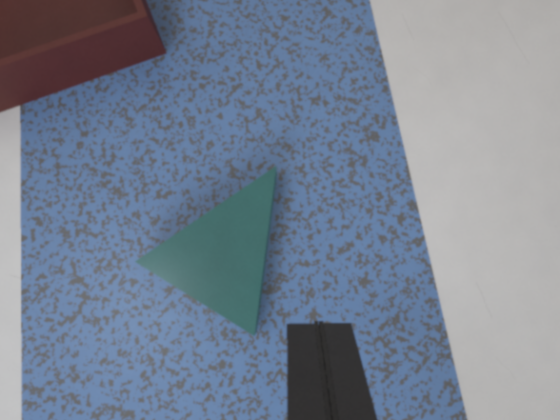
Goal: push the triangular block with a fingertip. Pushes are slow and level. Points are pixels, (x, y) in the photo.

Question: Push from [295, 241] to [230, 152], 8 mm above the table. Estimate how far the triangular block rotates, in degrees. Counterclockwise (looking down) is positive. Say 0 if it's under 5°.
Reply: 34
